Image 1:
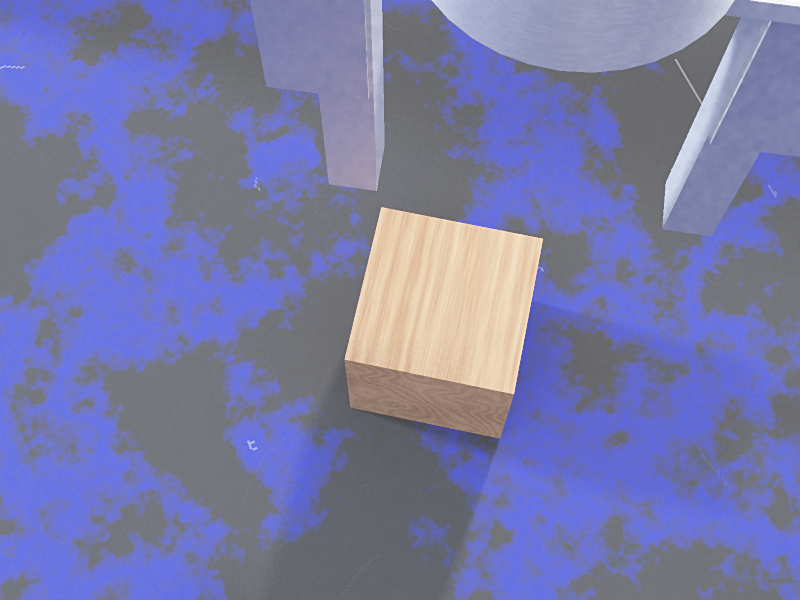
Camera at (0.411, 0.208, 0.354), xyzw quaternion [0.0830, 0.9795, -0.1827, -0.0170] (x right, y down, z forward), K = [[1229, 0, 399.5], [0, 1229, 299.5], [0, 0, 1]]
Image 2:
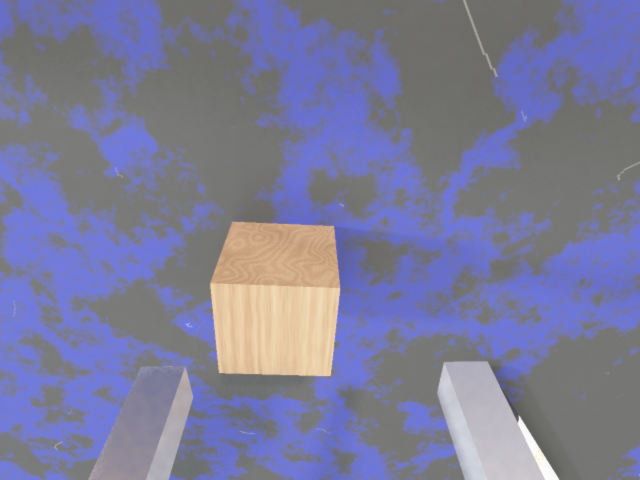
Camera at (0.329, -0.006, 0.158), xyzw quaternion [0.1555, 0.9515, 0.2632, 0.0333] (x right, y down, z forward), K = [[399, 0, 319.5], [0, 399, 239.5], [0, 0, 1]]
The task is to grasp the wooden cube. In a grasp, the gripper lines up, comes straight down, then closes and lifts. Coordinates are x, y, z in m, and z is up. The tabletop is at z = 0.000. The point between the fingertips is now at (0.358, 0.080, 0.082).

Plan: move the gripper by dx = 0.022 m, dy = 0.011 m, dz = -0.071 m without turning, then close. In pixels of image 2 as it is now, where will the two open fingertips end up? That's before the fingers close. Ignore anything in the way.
(198, 278) and (352, 276)

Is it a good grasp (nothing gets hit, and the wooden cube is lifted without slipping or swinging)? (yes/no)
yes
